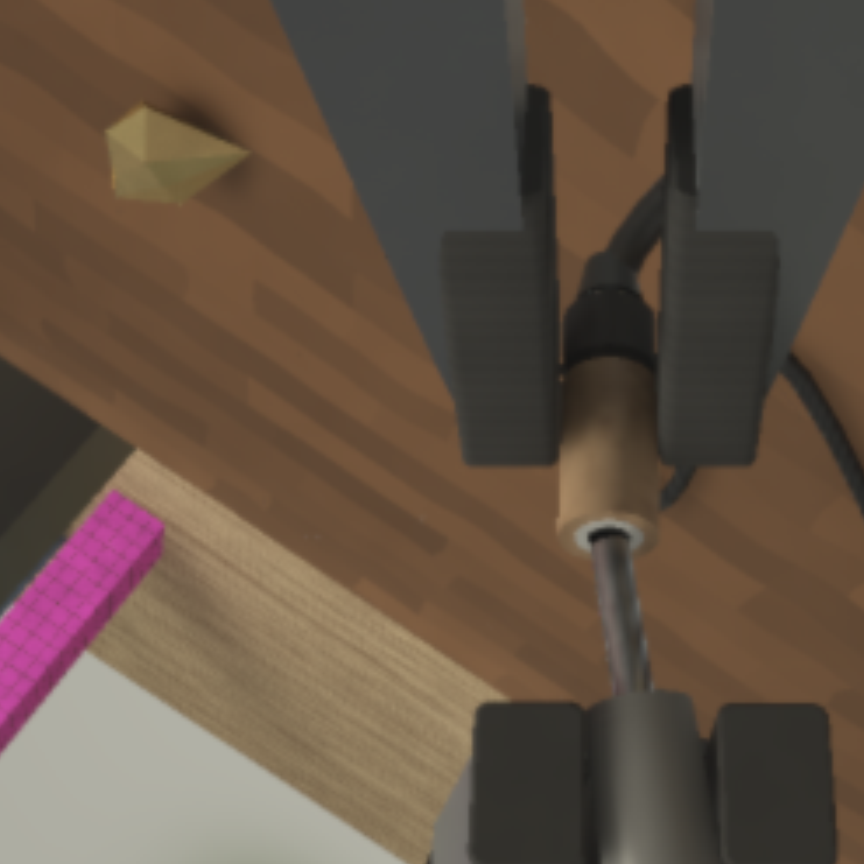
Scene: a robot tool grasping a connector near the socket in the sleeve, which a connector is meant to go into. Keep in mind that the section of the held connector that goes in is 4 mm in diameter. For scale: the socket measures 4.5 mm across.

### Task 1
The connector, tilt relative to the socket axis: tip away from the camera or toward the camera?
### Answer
Toward
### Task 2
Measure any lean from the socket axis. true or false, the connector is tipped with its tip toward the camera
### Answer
true
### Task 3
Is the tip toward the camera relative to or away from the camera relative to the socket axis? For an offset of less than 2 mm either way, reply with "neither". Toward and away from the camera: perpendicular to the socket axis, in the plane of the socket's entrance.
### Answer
neither
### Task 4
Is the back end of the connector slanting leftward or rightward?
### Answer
It slants rightward.
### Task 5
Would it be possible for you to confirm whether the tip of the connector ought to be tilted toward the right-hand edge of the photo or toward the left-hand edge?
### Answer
It ought to be tilted toward the right-hand edge.
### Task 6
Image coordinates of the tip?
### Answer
(609, 540)
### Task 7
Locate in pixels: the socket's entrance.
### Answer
(609, 537)
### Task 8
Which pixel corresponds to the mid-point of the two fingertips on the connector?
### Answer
(652, 783)
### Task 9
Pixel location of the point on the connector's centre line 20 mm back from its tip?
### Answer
(640, 731)
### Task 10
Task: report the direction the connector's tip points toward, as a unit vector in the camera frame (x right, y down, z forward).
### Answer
[-0.15, -0.86, 0.50]
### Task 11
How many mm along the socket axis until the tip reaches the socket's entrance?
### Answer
0.4 mm
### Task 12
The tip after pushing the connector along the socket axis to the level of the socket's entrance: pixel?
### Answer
(609, 537)
